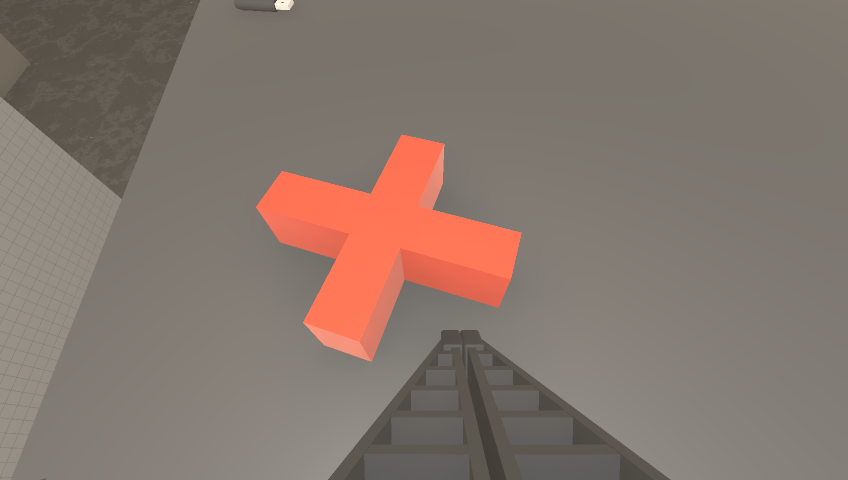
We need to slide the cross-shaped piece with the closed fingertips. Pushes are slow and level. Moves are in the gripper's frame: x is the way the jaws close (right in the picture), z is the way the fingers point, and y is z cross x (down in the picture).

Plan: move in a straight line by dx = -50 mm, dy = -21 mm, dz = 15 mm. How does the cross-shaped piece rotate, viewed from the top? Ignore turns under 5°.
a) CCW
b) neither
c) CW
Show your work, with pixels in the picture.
The push goes from (459, 352) to (346, 295).
In the picture, it goes mostly left.
The center of mass is at (388, 238). Projected to the push's height, it's at (390, 248).
The push's line passes below the center of mass.
Pushing left, below the center of mass, turns it clockwise.
Answer: c
